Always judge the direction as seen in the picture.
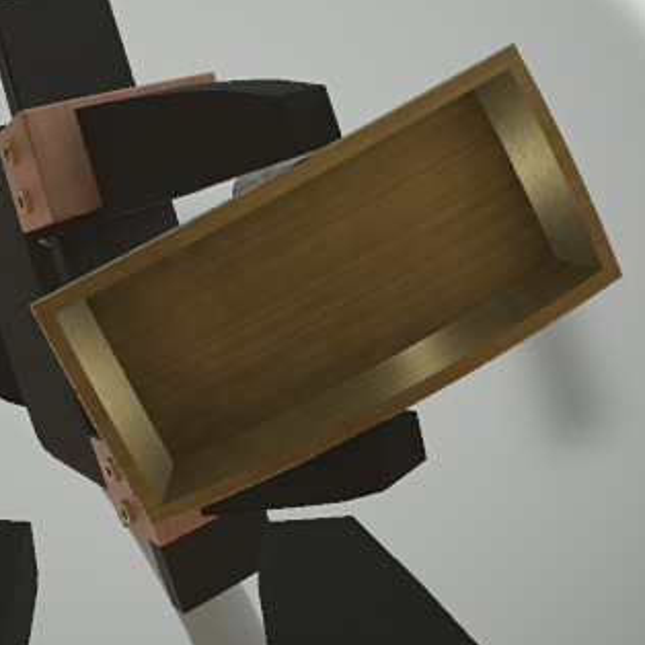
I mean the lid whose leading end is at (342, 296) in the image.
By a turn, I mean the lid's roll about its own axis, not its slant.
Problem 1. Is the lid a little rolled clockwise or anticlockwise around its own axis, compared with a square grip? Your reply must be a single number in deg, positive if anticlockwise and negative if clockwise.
11

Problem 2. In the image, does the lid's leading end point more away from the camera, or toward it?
toward

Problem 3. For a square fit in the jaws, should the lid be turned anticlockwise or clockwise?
clockwise
